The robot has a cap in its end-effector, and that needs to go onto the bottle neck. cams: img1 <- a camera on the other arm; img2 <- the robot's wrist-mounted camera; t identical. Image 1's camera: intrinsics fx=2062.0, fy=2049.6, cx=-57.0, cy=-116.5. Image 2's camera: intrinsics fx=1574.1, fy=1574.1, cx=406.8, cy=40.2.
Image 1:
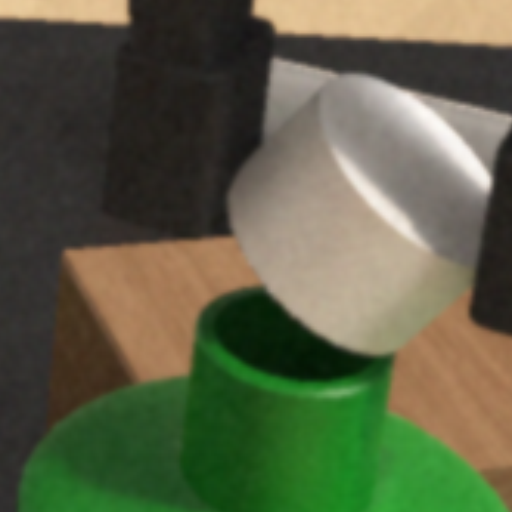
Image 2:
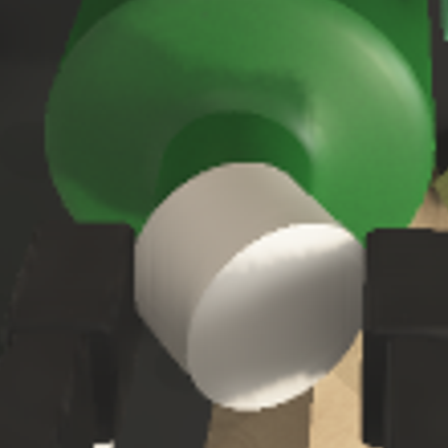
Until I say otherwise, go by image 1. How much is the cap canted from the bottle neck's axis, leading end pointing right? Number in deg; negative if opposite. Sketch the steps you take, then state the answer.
Leading end at (319, 256)
10 mm back along its center line: (391, 189)
If it were straight, that would be at (333, 158)
The difference has a component of 62.3 px right
At about 11.71 px/mm, that's 62.3 / 11.71 = 5.3 mm
Its rear end leans asin(5.3 / 10) = 32° that way, so its leading end points left
=> -32
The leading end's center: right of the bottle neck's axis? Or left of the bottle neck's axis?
Right
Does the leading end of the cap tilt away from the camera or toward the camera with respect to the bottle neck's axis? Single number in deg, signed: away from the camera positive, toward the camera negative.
7
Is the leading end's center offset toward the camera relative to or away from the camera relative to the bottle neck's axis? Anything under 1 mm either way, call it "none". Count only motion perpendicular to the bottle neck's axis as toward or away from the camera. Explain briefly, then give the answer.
Image 1: leading end at (319, 256), bottle neck at (294, 335)
Image 2: leading end at (220, 250), bottle neck at (225, 251)
Let g be the gap along the axis, d the offset away from image 1's camera, and s the offset to the right in image 1
s ≈ 1.2 mm
In image 1 it looks 7.2 mm out along the axis: 0.85 g + 0.53 d = 7.2
In image 2 it looks 0.0 mm out along the axis: 0.61 g - 0.73 d - 0.3 s = 0.0
Solving: g = 5.8 mm, d = 4.3 mm
=> Away
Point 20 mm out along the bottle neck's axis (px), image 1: (322, 135)
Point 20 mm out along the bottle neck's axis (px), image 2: (207, 376)
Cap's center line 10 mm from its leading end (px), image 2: (267, 301)
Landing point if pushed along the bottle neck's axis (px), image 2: (225, 217)
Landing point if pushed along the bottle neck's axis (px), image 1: (311, 312)
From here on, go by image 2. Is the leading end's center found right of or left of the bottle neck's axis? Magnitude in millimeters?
Left, 0.6 mm
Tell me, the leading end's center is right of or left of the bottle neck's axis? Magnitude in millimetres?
Left, 0.6 mm
